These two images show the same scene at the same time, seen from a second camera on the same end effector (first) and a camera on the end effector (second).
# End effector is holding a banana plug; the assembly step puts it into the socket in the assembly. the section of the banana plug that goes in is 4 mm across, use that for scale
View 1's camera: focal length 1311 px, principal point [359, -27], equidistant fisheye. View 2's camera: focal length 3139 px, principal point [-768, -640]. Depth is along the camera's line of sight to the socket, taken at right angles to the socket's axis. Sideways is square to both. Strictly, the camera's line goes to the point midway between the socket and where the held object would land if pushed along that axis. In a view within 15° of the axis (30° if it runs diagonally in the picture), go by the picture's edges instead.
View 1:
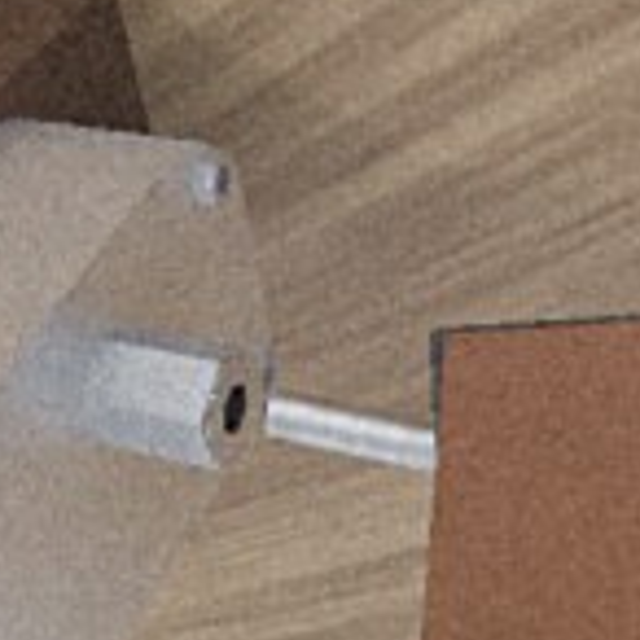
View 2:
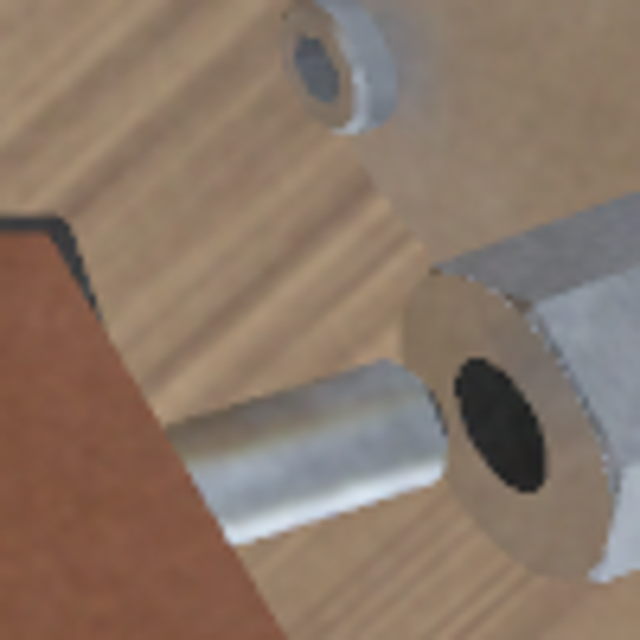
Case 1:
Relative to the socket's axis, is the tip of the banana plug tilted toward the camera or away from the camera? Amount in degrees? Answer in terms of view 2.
away, 3.0°
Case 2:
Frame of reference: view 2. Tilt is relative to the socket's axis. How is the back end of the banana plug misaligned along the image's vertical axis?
Tilted up
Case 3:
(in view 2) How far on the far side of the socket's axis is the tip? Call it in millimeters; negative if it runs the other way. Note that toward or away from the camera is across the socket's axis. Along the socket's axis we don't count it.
0.2
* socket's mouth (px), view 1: [234, 409]
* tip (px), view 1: [268, 409]
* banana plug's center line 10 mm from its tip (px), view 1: [384, 436]
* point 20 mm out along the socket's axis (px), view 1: [470, 452]
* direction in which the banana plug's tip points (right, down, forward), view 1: [-0.94, -0.11, 0.32]
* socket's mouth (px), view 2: [502, 424]
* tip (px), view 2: [418, 417]
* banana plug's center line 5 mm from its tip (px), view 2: [288, 457]
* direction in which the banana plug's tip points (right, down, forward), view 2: [0.94, -0.16, 0.29]
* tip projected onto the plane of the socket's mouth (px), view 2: [482, 392]
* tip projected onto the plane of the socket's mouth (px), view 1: [240, 404]
